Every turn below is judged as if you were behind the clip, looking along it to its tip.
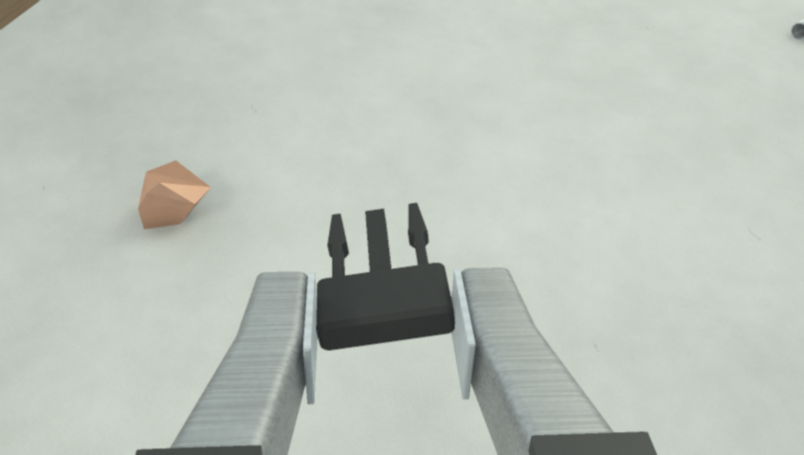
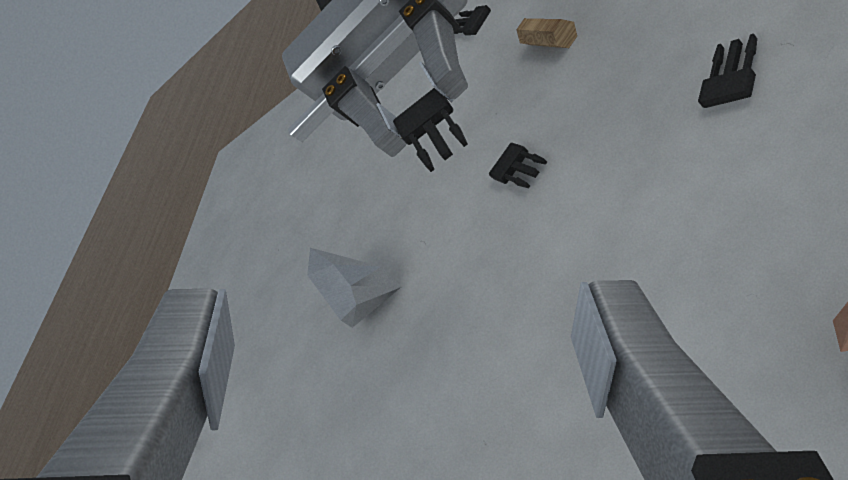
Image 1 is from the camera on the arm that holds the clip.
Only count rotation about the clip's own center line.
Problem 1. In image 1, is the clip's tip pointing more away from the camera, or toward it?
away
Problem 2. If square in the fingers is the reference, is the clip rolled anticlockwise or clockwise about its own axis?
anticlockwise
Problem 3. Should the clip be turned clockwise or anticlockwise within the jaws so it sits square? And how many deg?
clockwise, 8°
